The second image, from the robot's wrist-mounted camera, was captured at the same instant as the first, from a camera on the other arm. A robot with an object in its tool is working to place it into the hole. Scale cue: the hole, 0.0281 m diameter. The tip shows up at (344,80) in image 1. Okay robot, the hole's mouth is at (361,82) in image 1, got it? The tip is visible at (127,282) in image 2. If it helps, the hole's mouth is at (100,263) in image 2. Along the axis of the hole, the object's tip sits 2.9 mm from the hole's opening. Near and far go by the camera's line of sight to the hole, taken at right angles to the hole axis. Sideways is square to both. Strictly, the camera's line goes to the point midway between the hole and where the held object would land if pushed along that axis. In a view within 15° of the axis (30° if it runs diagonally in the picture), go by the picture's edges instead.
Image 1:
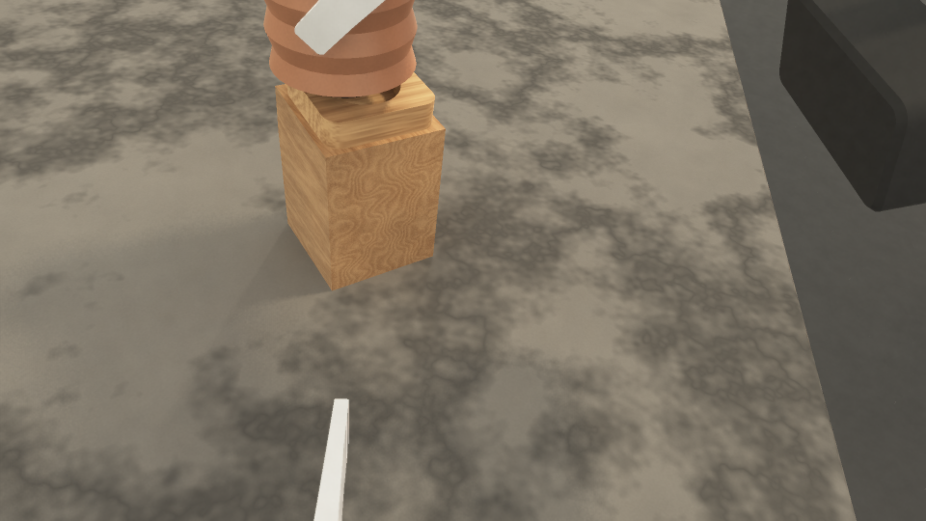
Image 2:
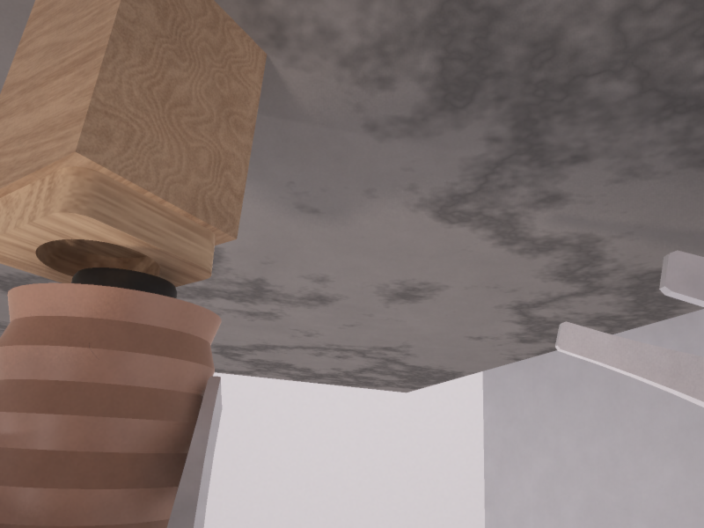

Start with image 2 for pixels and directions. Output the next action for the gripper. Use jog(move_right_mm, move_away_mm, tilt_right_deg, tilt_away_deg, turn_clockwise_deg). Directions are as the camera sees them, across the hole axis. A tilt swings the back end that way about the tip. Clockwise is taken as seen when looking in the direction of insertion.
jog(-6.8, -2.5, 1, -5, 0)
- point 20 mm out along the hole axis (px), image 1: (363,29)
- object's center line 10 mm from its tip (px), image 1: (343,53)
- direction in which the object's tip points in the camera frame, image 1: [-0.08, 0.72, 0.69]
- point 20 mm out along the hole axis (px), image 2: (84,343)
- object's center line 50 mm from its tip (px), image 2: (85,496)
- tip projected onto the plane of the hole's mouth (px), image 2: (129,271)
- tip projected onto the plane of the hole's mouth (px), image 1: (344,87)
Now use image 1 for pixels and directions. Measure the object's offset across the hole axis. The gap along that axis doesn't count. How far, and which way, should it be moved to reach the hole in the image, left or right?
6 mm right
